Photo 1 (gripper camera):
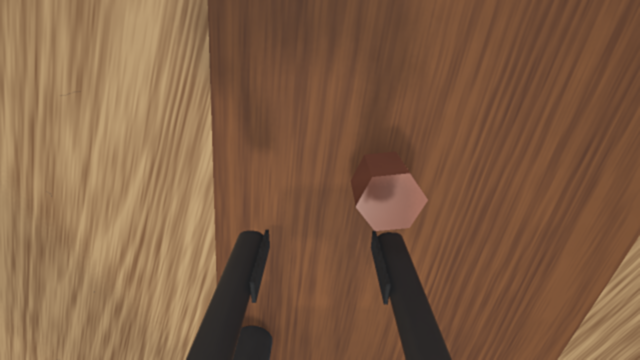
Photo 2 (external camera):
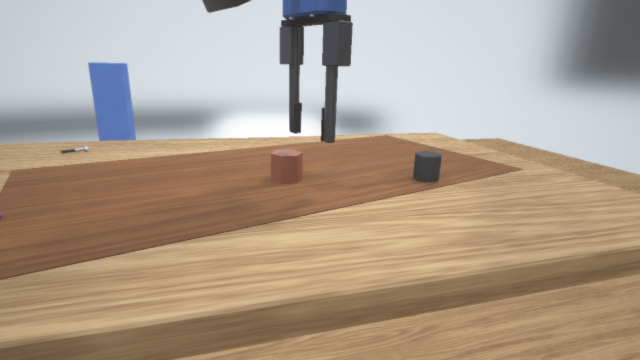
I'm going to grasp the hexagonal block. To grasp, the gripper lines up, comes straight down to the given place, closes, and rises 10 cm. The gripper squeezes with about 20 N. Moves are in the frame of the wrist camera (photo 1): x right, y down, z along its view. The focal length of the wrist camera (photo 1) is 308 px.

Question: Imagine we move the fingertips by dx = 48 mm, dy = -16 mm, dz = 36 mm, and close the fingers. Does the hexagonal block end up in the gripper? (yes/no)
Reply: no

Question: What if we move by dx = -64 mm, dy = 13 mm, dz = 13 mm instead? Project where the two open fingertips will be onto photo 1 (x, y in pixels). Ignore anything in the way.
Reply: (148, 258) and (242, 259)

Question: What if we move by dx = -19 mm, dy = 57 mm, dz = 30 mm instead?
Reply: (245, 327) and (329, 328)

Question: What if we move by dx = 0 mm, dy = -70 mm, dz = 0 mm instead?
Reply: (269, 90) and (371, 91)

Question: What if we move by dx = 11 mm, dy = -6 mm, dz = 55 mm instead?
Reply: (300, 213) and (374, 214)

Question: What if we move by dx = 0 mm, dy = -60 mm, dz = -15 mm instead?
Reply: (263, 103) and (377, 105)

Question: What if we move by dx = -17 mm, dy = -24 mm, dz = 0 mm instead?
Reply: (234, 187) and (336, 188)

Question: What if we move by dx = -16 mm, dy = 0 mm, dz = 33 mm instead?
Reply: (251, 227) and (334, 228)
